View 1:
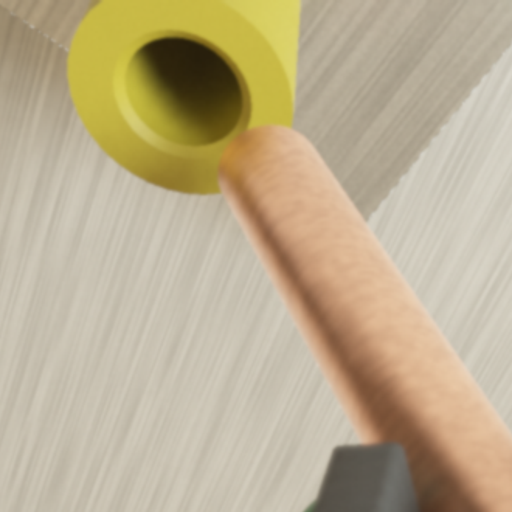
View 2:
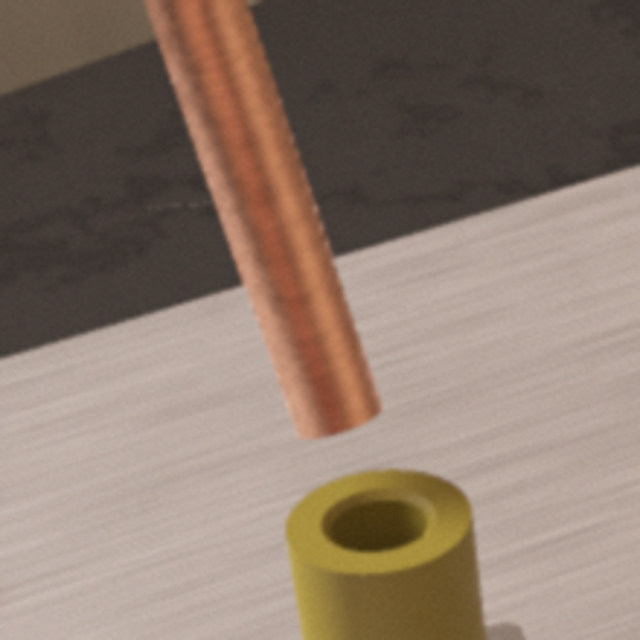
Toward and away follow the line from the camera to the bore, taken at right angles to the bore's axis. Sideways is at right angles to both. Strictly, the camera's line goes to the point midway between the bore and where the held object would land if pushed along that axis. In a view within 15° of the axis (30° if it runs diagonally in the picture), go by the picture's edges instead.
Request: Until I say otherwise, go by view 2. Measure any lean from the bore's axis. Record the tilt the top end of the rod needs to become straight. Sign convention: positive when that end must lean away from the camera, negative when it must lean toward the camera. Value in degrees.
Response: -14°

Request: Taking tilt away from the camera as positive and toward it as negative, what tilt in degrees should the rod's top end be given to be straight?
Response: -14°

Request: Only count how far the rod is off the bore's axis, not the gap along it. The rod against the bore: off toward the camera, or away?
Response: away

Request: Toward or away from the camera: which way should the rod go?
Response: Toward the camera

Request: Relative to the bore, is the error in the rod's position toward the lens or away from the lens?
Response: Away from the lens

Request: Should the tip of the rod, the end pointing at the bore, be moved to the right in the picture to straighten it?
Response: No

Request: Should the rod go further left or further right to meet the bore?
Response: right

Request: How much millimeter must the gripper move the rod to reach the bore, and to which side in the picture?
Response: 3.2 mm to the right

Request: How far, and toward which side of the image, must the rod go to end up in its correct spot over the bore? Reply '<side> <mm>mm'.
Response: right 3.2mm
